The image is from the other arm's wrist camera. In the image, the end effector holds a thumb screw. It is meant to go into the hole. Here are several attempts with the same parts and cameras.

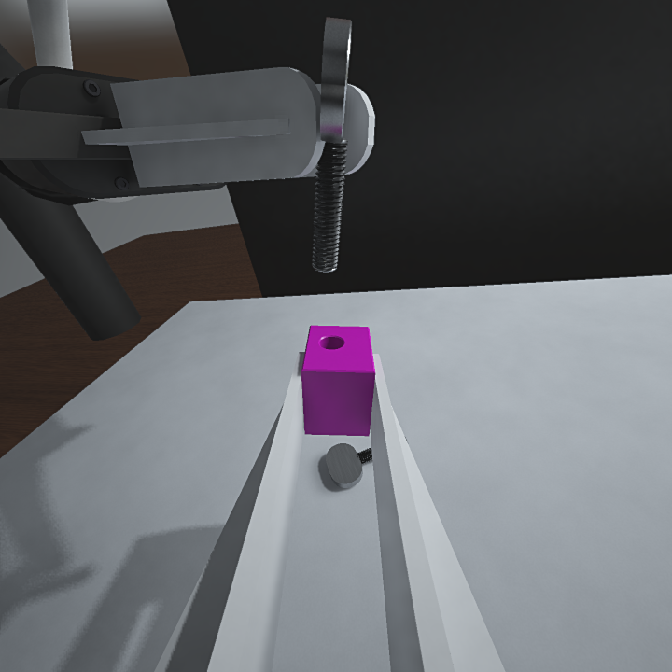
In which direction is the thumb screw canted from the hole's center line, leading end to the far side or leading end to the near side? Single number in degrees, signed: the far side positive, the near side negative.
+6

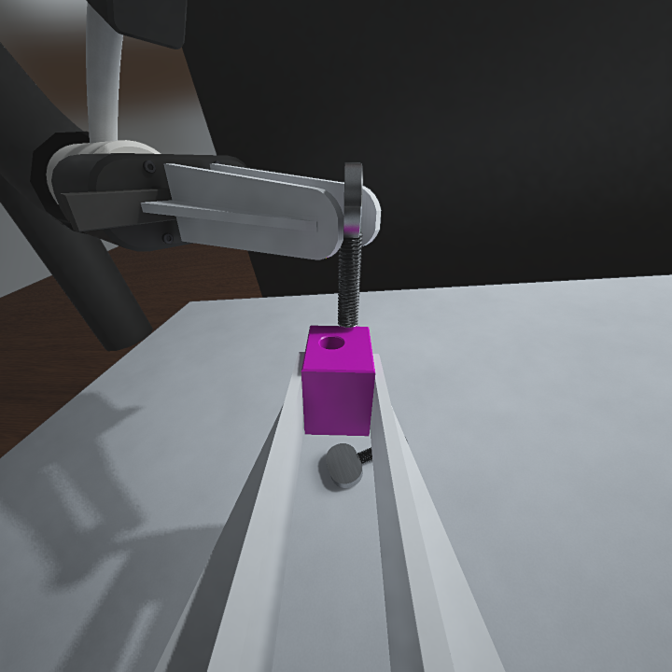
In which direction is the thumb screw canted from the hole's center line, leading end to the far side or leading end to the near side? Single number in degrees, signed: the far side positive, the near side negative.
-1

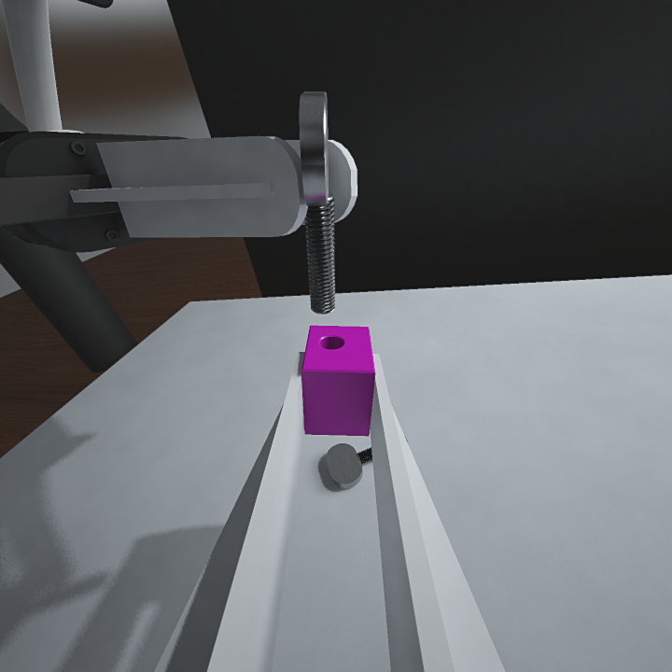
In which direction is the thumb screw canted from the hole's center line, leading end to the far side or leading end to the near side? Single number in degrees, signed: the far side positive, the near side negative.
+9

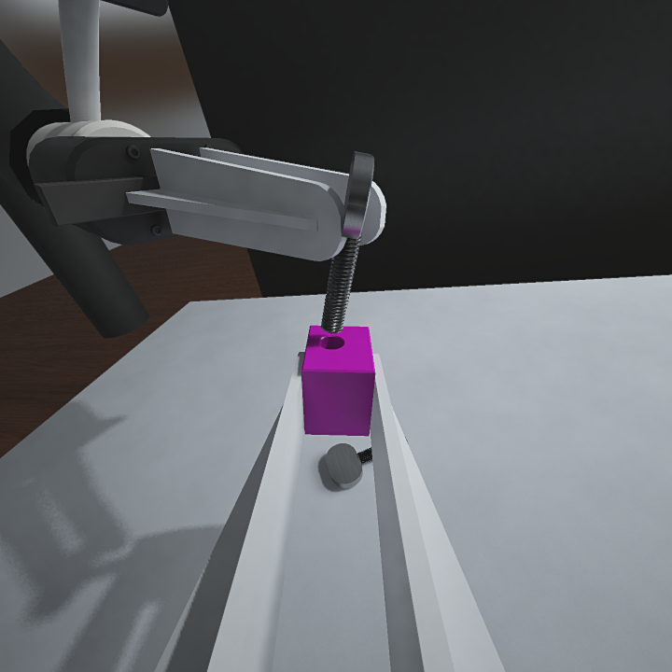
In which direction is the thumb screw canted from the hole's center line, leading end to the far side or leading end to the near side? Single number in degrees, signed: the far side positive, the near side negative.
+1

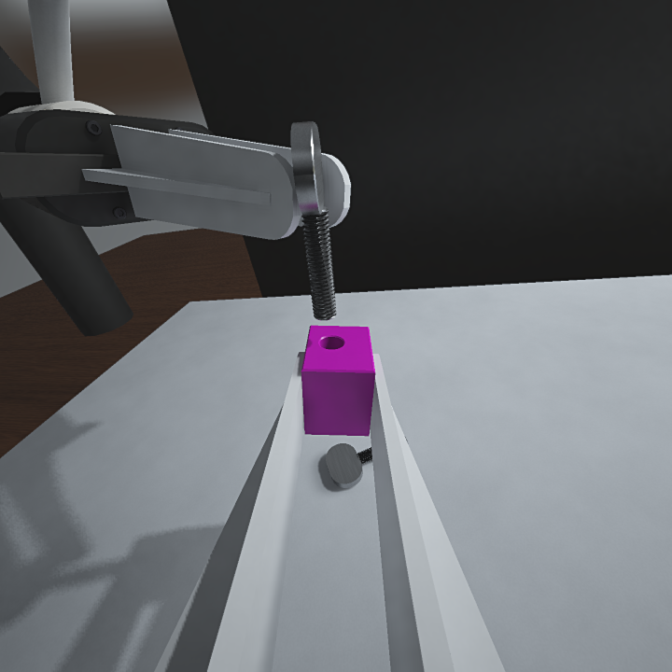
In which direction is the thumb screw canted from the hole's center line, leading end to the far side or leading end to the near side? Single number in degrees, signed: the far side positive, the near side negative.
+1

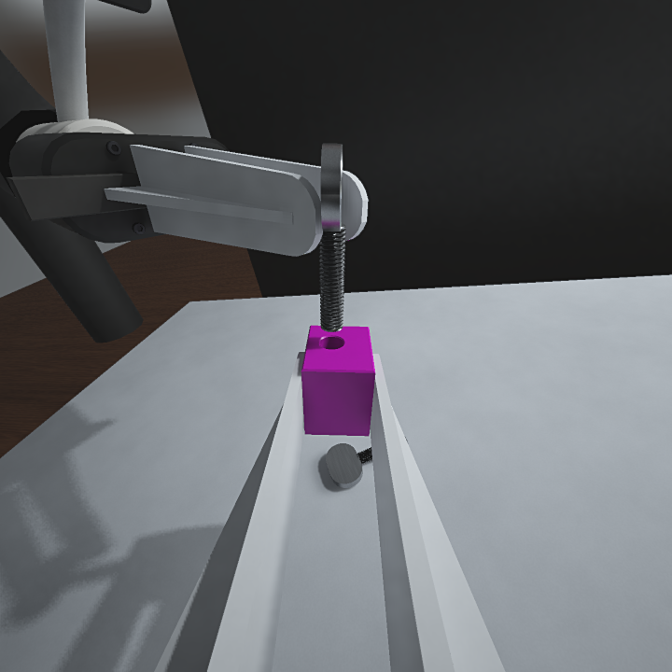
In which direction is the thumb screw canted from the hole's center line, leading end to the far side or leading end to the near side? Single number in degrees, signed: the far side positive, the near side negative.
0

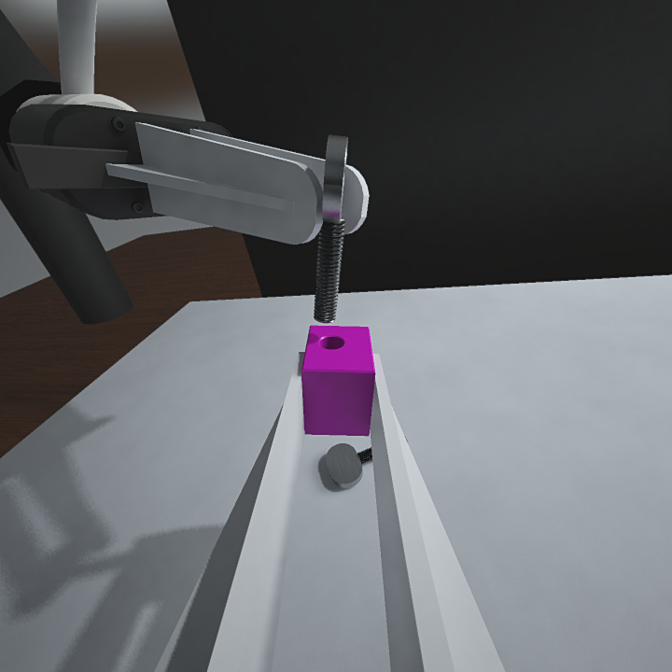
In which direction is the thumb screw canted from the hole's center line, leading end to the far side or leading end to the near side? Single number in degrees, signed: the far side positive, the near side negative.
0

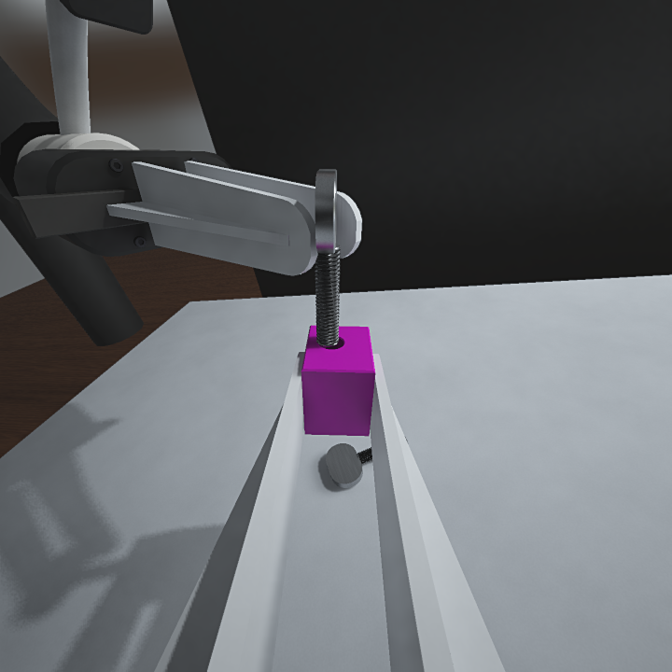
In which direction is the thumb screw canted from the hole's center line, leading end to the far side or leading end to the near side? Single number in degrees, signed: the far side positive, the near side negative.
0
